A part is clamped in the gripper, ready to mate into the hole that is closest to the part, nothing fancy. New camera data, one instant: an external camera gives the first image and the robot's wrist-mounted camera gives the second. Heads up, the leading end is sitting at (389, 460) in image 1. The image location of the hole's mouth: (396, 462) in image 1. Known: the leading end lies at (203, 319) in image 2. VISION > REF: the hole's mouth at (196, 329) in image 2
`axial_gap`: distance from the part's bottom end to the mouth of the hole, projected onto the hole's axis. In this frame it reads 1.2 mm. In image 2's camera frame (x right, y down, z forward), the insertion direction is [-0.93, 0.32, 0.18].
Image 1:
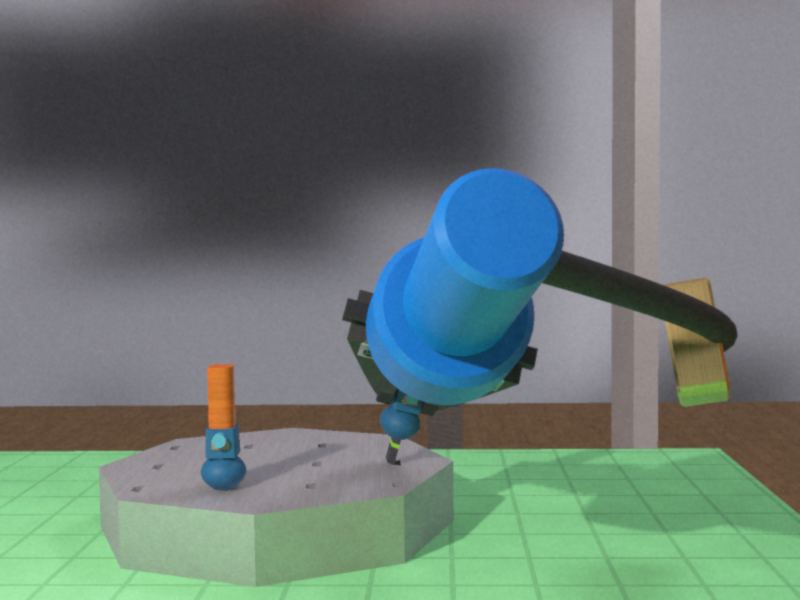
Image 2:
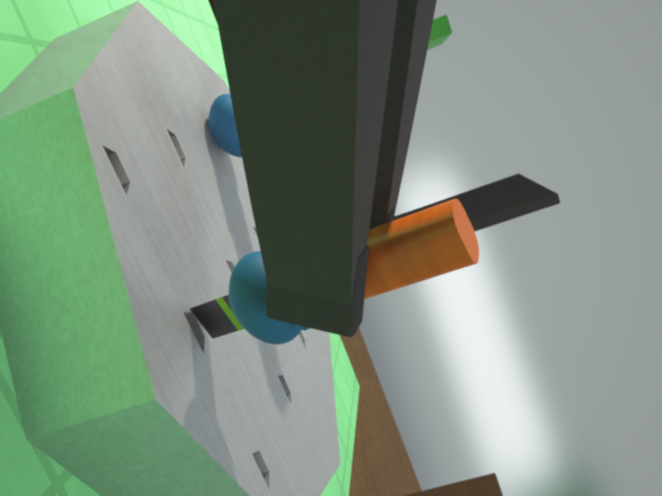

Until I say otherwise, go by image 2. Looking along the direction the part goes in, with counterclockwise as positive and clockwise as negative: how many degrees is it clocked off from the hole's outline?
9°

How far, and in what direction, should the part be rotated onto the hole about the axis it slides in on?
9 degrees clockwise

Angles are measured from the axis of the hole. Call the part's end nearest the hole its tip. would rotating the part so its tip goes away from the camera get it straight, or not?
no

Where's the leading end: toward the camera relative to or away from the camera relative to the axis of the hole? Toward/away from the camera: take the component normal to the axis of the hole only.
away

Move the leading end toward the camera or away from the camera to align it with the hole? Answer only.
toward
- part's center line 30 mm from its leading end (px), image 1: (404, 406)
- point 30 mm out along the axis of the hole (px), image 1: (395, 405)
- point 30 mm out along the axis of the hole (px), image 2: (305, 293)
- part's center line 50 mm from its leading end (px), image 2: (371, 263)
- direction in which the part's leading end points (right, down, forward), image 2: [-0.84, 0.30, 0.45]
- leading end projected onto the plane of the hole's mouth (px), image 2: (199, 321)
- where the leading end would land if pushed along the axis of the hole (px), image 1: (389, 463)

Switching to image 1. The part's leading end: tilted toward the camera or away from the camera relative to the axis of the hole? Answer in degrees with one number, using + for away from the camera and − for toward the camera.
5

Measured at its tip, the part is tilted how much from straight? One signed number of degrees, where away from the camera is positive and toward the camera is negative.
+5°
